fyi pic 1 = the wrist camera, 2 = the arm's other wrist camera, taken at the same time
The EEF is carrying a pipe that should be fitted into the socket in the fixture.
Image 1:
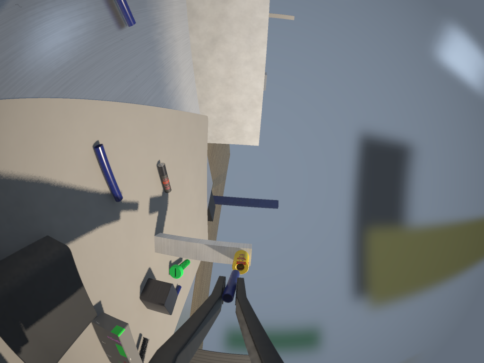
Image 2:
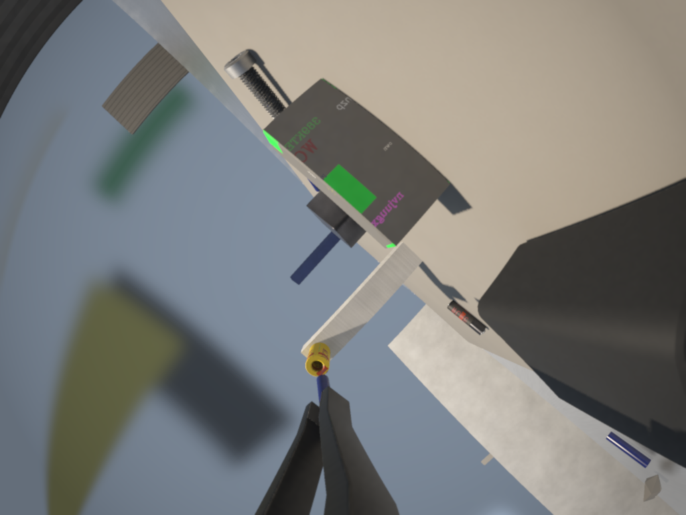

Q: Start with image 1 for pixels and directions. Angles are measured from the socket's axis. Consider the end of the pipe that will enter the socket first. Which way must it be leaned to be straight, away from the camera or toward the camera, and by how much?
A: Toward the camera, 8°

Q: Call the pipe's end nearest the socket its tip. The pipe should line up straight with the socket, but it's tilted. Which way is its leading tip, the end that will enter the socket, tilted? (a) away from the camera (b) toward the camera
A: a

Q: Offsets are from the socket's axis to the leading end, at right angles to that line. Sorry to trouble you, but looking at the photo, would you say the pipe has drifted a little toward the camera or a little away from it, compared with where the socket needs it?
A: toward

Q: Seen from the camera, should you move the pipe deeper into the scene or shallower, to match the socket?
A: Deeper

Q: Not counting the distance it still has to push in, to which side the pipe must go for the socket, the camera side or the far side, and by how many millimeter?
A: To the far side, 3.6 mm.

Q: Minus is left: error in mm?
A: -3.8 mm

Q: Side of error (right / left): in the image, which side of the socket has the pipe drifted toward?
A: Left

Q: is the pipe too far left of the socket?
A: yes

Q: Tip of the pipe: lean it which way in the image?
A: Left

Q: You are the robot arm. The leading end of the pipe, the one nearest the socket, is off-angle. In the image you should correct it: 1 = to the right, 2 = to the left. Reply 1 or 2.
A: 2

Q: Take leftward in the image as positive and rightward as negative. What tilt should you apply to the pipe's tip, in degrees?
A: 2°
